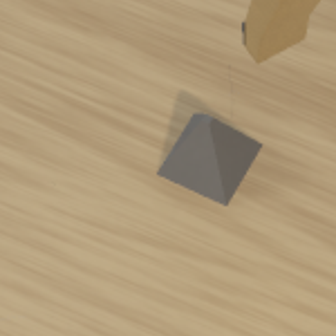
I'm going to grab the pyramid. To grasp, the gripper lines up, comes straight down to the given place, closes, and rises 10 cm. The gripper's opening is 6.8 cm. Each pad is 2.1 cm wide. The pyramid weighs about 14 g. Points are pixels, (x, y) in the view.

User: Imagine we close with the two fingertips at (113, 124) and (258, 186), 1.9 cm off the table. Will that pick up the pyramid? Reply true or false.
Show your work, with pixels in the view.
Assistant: Way in: clear.
The fingers overlap it by 1.5 cm from their tips.
Width at the pads: 1.6 cm
Once gripped, the pads press on it about 25° from head-on.
Weight: about 14 g
Center of mass: (209, 148), 0.5 cm horizontally from the middle of where it's gripped
The pads can hold that.
Answer: true
